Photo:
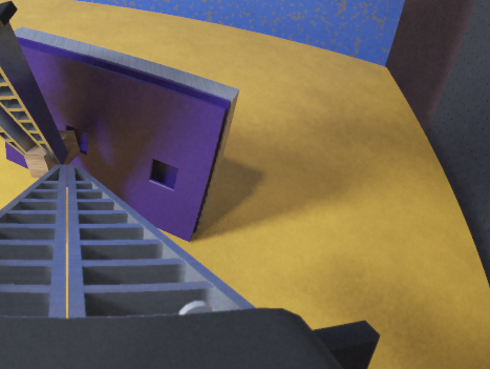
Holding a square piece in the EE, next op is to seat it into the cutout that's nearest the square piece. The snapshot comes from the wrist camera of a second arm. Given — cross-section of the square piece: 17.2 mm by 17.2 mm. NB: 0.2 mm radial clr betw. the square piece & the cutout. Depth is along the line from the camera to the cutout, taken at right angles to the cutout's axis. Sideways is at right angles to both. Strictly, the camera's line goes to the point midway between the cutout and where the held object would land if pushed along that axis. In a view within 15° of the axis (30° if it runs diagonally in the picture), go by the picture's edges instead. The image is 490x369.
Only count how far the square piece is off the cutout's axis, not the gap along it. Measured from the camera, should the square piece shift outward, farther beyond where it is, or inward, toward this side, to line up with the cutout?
Outward
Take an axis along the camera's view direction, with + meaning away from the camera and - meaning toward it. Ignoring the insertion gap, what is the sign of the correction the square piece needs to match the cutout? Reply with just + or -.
+
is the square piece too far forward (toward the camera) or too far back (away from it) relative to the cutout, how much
too far forward, 3.8 mm
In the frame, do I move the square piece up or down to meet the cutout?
down
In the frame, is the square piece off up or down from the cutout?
up
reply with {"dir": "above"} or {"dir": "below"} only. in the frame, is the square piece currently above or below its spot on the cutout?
{"dir": "above"}
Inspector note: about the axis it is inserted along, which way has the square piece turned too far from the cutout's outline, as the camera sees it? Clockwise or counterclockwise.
counterclockwise
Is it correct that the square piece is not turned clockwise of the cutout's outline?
Yes
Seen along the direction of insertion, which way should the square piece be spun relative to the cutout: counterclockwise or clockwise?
It should be spun clockwise.
